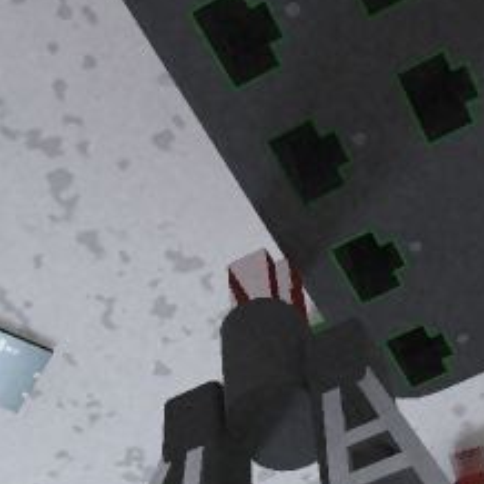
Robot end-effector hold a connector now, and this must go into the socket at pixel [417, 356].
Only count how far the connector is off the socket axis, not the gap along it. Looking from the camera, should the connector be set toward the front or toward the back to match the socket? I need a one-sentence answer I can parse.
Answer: It should be set toward the back.
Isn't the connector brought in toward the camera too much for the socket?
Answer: Yes
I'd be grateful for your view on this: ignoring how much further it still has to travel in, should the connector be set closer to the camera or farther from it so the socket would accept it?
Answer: farther
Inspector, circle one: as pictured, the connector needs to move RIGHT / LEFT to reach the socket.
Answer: Right
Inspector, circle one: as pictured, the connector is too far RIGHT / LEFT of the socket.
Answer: Left
